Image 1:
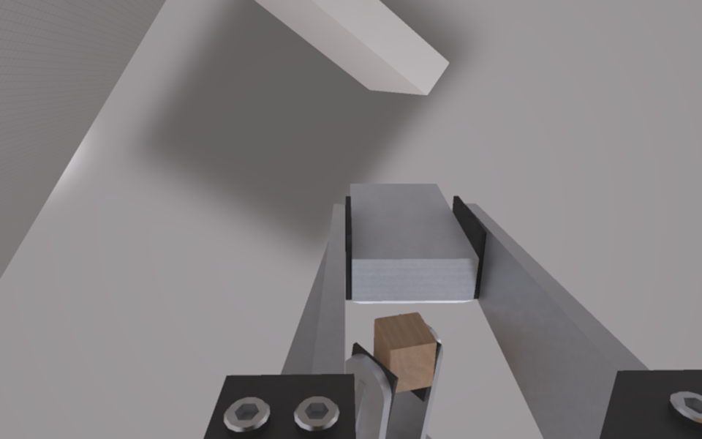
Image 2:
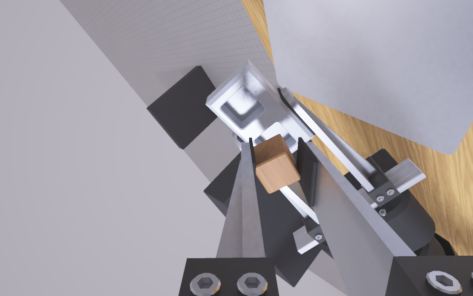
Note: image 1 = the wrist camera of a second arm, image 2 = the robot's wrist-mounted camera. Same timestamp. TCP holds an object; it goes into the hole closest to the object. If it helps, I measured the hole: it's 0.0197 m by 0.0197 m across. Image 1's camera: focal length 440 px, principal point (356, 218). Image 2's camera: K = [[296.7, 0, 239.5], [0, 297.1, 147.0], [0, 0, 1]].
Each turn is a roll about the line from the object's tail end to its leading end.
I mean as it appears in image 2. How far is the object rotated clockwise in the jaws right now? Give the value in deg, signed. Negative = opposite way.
-30
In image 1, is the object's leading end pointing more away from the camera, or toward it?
Toward
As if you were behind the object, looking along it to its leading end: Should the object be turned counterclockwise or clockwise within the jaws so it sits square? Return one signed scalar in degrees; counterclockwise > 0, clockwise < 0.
-30
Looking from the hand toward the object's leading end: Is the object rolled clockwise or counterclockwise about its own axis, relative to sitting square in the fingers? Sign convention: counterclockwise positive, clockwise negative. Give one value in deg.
+30
